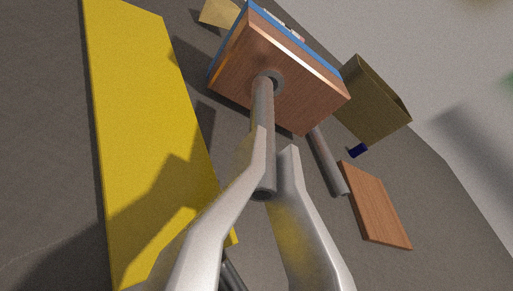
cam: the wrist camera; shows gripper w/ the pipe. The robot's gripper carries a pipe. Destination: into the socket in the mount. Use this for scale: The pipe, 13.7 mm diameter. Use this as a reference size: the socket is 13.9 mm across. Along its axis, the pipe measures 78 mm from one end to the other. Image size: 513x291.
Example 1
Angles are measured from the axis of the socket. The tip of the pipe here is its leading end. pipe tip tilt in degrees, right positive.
3
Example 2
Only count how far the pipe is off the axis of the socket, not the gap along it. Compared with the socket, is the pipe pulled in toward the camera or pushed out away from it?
Pulled in
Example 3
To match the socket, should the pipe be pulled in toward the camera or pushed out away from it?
Pushed out
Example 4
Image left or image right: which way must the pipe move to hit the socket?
Image right
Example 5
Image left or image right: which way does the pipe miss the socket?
Image left
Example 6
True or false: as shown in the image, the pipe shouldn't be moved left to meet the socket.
True
